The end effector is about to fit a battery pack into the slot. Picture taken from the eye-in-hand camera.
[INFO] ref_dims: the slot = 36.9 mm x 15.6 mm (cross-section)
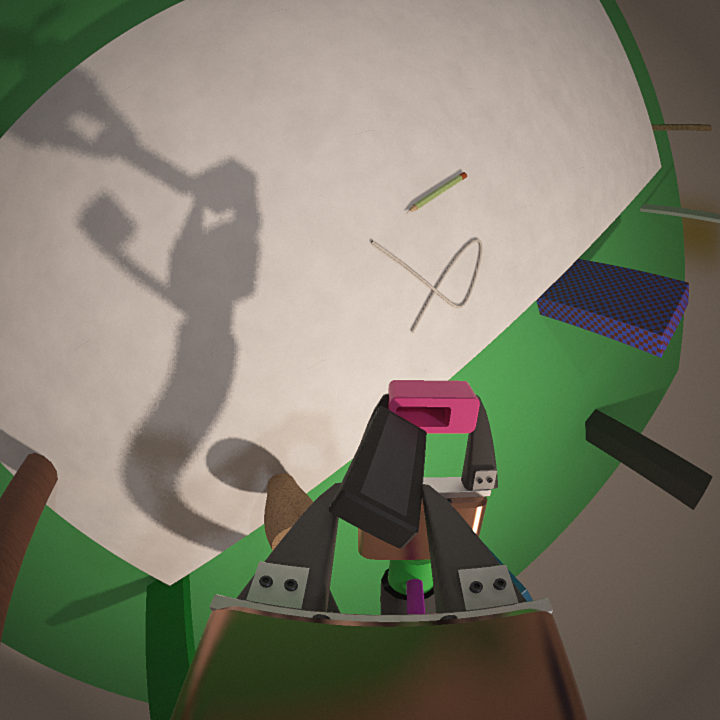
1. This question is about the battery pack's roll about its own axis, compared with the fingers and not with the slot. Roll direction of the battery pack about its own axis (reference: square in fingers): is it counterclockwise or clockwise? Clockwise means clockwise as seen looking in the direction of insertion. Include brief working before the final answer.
Across its tip, its midline runs from (377, 413) to (420, 438)
Square in the fingers, that would run from (374, 424) to (424, 428)
So it's rolled about 27° clockwise
=> clockwise
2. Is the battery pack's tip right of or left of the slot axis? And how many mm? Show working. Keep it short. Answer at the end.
Tip at (398, 426), slot at (423, 417)
Gap along the axis ≈ 5.2 mm
Pushed straight in, it lands at (398, 422)
Its miss has a component of 25.4 px left
Scale that way ≈ 1.51 px/mm
Offset = 25.4 / 1.51 = 16.8 mm
=> 16.8 mm left
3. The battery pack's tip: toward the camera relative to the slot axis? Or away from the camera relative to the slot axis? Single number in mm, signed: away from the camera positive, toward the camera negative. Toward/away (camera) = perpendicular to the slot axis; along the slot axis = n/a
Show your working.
Tip at (398, 426), slot at (423, 417)
Gap along the axis ≈ 5.2 mm
Pushed straight in, it lands at (398, 422)
Its miss has a component of 0.7 px away from the camera
Scale that way ≈ 1.29 px/mm
Offset = 0.7 / 1.29 = 0.5 mm
=> +0.5
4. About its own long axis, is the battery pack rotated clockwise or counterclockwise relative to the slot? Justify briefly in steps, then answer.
Across its tip, its midline runs from (377, 413) to (420, 438)
Matched to the slot, that would run from (374, 424) to (424, 428)
So it's rolled about 27° clockwise
=> clockwise
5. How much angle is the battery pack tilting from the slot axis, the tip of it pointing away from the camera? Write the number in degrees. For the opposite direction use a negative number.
+8
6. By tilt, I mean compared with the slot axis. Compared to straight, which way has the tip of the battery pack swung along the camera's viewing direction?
Away from the camera
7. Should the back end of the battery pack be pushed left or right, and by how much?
Right, 8°
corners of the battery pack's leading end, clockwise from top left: (381, 406), (425, 431), (415, 445), (372, 420)
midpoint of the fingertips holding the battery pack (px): (382, 486)
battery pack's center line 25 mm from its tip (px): (394, 443)
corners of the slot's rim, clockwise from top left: (396, 406), (451, 406), (448, 427), (395, 426)
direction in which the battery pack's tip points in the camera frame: [0.21, -0.22, 0.95]
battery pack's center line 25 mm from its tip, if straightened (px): (401, 448)
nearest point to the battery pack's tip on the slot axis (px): (424, 421)
